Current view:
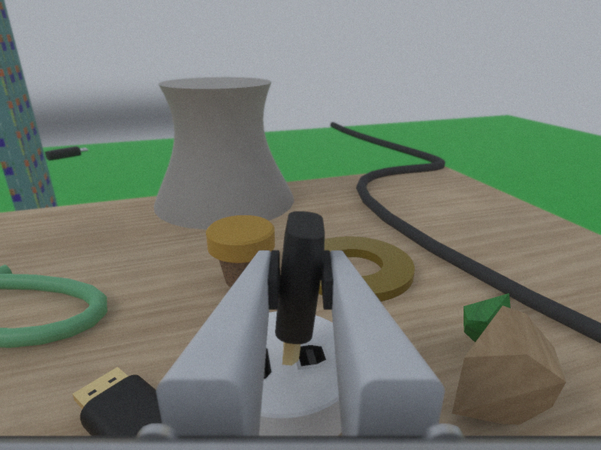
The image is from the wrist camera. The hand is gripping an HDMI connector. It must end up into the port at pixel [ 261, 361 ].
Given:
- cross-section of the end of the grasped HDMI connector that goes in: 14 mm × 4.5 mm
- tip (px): (290, 348)
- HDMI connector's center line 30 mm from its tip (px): (301, 257)
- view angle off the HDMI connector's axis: 50°
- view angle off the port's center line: 48°
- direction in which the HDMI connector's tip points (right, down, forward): [-0.11, 0.91, 0.40]
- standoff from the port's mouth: 5.2 mm
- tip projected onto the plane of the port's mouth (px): (290, 362)

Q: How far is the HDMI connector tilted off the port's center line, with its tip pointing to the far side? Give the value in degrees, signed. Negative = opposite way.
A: -1

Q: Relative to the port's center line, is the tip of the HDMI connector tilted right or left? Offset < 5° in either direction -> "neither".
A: left

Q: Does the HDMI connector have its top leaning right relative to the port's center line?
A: yes

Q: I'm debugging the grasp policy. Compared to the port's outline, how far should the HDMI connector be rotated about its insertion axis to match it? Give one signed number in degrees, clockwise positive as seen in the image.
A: -11°

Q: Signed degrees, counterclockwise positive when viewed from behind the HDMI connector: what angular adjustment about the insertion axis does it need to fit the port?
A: +11

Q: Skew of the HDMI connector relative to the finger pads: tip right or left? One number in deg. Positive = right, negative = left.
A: -6

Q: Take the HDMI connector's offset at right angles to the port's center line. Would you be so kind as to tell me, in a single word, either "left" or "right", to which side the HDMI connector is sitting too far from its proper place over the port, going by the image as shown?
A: right

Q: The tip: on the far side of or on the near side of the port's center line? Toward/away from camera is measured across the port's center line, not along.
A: near side

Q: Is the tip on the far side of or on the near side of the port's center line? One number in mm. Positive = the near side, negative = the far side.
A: 1.3
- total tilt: 6°
